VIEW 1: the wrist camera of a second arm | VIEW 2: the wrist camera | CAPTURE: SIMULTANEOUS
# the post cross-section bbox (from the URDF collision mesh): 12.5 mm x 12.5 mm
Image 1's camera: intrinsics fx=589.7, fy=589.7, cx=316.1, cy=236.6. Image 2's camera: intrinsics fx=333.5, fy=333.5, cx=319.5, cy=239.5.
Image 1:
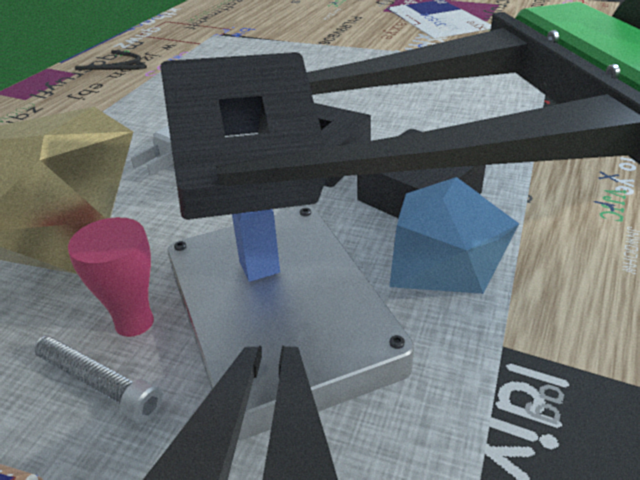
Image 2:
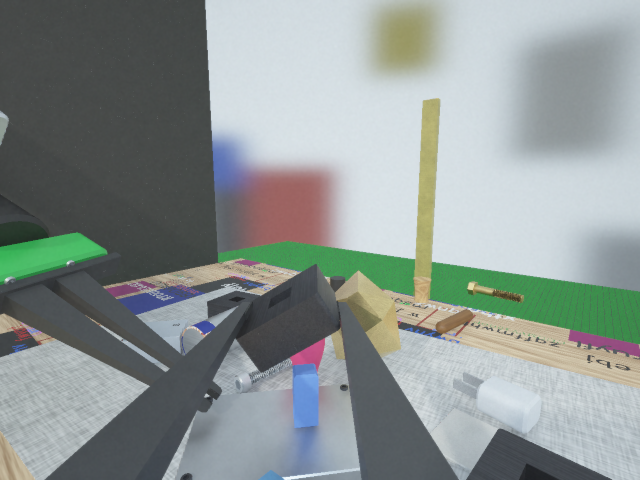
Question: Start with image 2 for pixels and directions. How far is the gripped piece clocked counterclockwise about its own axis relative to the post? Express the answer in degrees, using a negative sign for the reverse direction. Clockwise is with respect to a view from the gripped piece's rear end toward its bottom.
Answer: -9
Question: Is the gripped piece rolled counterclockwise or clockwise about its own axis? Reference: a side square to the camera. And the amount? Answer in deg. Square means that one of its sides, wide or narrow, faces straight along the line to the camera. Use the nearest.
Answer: 17° clockwise
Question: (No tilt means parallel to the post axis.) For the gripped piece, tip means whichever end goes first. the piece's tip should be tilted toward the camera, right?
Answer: yes
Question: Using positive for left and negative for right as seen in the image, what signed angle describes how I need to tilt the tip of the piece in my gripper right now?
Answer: 31°
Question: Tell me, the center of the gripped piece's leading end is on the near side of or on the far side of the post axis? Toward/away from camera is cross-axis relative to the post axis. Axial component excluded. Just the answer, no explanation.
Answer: Far side
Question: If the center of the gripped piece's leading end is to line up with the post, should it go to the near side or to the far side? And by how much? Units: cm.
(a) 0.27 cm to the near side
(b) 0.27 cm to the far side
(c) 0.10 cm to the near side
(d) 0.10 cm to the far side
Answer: c
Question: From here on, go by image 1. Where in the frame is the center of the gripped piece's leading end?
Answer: (241, 152)
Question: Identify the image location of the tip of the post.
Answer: (251, 204)
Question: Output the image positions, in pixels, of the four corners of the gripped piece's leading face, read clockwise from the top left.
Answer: (164, 101), (293, 91), (320, 203), (181, 221)
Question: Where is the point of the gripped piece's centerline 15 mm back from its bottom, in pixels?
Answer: (243, 126)
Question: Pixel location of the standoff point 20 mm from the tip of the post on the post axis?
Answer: (244, 154)
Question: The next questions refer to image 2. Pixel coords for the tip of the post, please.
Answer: (304, 369)
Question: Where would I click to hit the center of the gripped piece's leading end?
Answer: (301, 328)
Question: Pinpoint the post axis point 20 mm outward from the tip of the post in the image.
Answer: (304, 333)
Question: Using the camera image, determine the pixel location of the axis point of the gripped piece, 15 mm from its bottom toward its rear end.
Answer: (286, 306)
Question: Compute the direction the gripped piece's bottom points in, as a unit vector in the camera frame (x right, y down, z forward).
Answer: [0.52, 0.83, 0.21]
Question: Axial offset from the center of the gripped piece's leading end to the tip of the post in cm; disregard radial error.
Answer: 2.22 cm
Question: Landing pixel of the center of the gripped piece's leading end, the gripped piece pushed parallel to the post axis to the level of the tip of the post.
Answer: (301, 368)
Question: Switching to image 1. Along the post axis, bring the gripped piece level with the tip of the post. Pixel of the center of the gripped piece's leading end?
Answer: (249, 207)
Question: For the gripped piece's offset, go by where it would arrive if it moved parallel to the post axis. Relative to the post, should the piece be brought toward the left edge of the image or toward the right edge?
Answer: It should be brought toward the right edge.
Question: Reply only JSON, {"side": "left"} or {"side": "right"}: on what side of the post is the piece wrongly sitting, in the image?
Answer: {"side": "left"}
